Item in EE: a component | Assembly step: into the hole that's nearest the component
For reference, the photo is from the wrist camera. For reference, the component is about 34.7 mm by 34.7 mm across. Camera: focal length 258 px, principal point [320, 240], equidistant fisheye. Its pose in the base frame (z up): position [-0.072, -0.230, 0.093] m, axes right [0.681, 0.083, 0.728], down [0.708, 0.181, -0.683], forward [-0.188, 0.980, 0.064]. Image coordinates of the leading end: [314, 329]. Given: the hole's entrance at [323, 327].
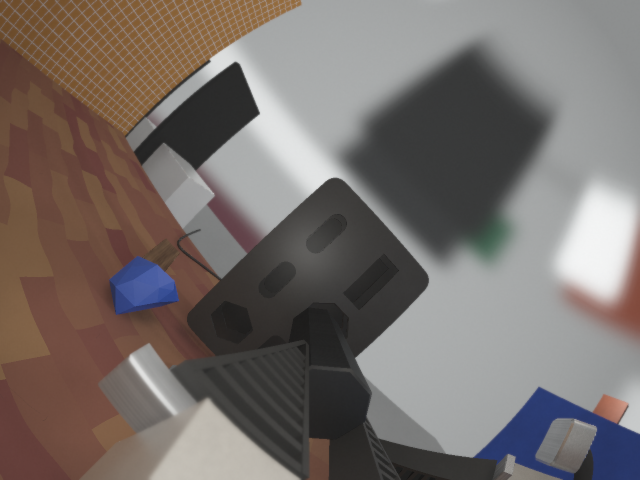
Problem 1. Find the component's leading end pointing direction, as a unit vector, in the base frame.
[-0.18, 0.98, -0.02]
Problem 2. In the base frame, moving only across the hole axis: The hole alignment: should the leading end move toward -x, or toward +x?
+x
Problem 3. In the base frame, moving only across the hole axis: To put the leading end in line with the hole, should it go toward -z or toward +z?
+z
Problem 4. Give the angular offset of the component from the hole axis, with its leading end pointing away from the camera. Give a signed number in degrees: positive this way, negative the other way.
1
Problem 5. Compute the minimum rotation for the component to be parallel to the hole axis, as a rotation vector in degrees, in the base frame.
[1, 0, 1]
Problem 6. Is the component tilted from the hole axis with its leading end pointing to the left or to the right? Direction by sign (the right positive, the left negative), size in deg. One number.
-1
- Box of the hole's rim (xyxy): [298, 303, 347, 349]
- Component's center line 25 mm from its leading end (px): [315, 339]
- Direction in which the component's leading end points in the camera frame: [-0.05, 0.06, 1.00]
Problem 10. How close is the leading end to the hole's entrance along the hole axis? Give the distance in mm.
Hard to tell at this size: about 3 to 25 mm. A closer look would settle it.
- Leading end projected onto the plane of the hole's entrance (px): [314, 327]
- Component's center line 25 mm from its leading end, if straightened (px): [315, 340]
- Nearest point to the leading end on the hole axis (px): [323, 329]
